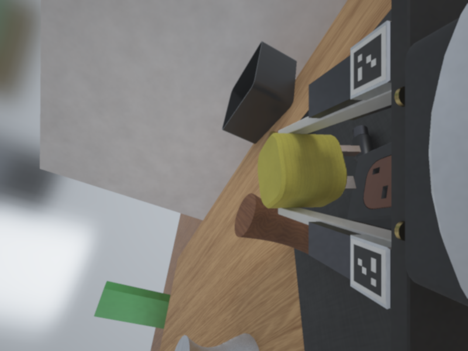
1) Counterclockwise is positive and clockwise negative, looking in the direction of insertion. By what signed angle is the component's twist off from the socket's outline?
+10.0°
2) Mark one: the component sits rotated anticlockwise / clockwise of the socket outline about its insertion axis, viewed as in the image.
anticlockwise
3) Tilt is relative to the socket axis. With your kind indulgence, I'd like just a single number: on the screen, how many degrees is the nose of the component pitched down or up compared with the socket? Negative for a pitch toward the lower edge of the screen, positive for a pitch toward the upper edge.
+16.7°
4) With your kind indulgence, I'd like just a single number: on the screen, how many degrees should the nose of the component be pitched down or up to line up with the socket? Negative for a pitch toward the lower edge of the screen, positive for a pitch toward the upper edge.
-16.7°
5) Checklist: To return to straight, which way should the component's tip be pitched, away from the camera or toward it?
The tip should be pitched 8.4° toward the camera.
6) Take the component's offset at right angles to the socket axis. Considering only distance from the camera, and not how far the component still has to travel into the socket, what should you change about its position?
Move it closer to the camera
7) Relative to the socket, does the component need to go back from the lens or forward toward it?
Forward toward the lens, 4.6 mm.
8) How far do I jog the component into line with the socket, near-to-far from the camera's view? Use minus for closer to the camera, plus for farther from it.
-4.6 mm
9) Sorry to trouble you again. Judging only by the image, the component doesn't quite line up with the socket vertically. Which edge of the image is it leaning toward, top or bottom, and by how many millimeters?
Bottom, 2.4 mm
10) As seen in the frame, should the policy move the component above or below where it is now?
Above
